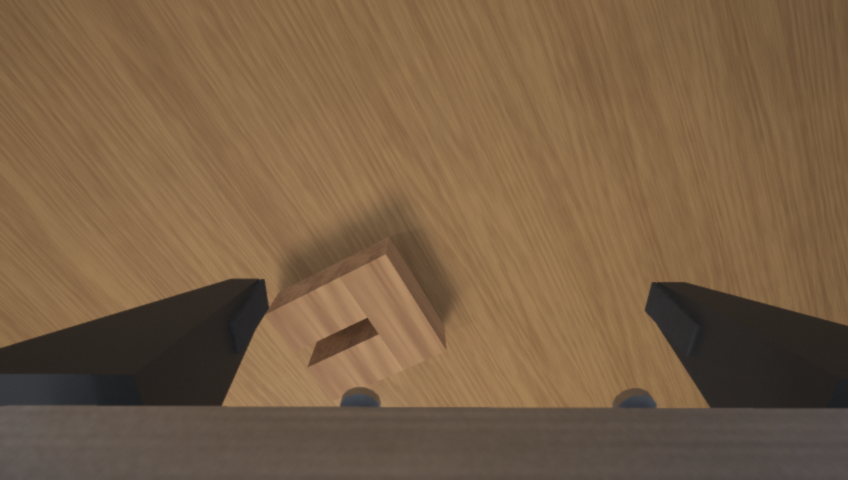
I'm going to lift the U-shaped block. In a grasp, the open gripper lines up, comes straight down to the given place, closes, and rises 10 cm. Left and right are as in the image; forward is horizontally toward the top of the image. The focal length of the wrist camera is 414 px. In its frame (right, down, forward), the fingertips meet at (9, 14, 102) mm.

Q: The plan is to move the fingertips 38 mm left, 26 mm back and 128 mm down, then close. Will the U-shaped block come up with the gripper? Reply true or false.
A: false

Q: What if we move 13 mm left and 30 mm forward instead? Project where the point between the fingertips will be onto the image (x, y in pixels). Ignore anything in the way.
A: (405, 174)

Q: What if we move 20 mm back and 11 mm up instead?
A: (460, 390)

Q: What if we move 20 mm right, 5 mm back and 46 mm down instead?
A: (501, 241)
